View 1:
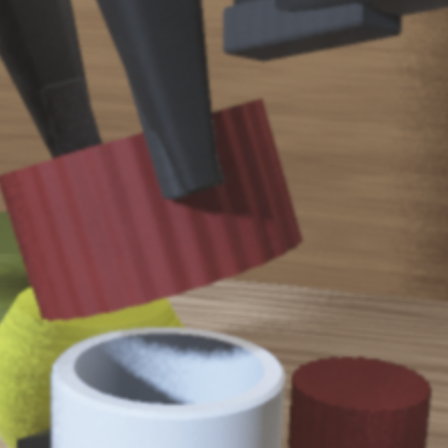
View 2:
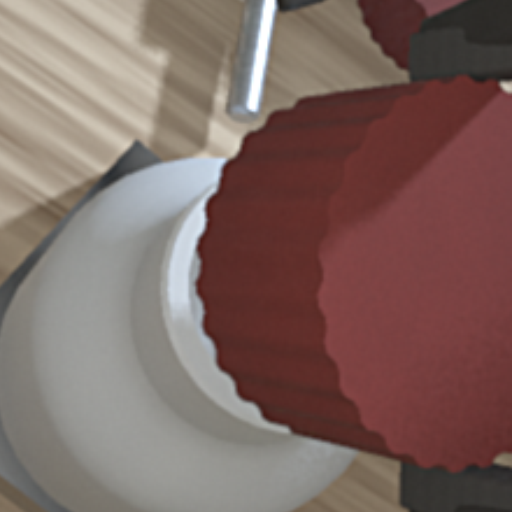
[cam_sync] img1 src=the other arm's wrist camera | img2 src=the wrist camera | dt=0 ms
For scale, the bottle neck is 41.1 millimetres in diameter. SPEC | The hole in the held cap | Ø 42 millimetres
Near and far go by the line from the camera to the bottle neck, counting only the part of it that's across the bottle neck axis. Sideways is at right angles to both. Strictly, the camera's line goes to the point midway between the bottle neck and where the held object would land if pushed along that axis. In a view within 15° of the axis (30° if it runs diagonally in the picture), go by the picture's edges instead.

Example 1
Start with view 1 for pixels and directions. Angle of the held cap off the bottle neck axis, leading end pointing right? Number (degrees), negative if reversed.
+18.2
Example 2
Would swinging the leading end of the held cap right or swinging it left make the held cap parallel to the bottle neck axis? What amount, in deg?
Left, 18.2°
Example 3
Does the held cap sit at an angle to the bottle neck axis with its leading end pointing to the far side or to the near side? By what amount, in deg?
Near side, 9.7°
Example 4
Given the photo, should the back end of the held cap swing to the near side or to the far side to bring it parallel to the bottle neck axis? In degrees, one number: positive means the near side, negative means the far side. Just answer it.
+9.7
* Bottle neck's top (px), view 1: (169, 365)
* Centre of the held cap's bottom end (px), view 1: (172, 276)
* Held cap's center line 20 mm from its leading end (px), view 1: (138, 164)
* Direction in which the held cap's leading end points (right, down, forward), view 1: [0.28, 0.95, 0.12]
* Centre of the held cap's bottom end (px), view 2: (345, 265)
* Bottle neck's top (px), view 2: (299, 292)
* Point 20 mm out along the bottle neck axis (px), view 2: (355, 260)
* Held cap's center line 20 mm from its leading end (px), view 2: (446, 271)
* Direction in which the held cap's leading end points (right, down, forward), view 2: [-0.66, 0.00, 0.75]
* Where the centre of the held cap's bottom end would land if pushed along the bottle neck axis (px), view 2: (299, 291)
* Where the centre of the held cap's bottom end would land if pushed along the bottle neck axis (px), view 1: (169, 366)
